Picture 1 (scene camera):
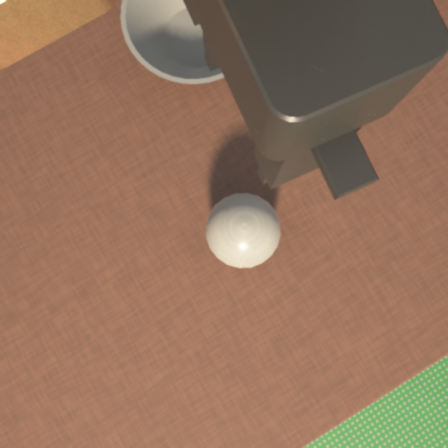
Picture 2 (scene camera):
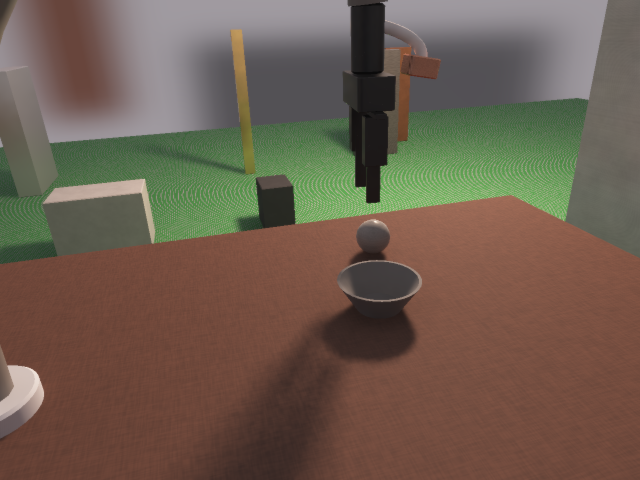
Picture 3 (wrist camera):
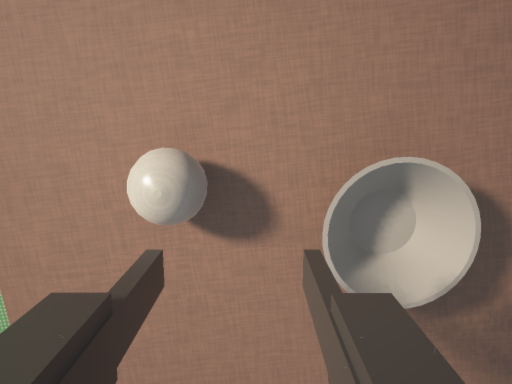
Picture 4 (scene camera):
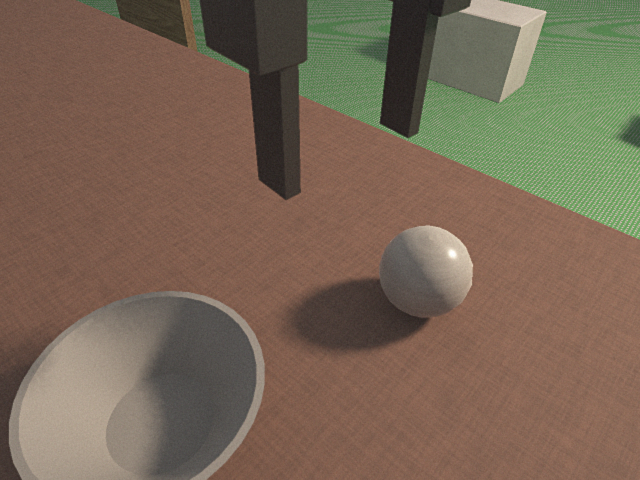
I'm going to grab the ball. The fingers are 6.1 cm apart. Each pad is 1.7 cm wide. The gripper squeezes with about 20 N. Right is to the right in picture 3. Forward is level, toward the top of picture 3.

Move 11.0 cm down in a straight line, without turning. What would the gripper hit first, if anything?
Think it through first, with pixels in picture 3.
Path of the gripper's tip: [233, 267] to [242, 210]
Height above the table: 11.3 cm to 0.2 cm
After 6.9 cm, a finger hits the ball at [180, 212].
Answer: The ball
